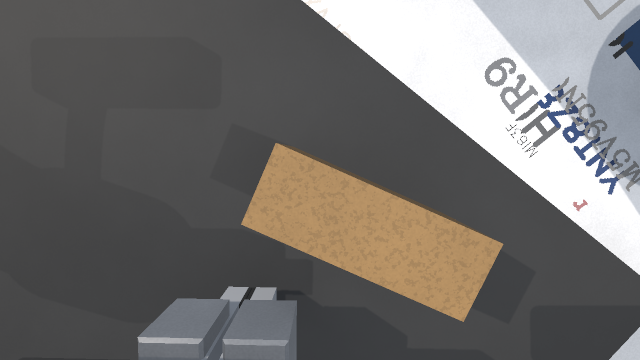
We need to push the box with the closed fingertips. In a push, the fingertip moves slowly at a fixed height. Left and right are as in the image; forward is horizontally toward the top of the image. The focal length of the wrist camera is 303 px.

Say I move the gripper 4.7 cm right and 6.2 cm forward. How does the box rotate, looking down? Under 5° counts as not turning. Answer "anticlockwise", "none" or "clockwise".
clockwise

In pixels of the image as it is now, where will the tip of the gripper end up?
[362, 168]

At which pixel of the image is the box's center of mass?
[361, 217]

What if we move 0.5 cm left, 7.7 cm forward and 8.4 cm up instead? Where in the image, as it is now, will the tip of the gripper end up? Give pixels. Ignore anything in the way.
[61, 93]
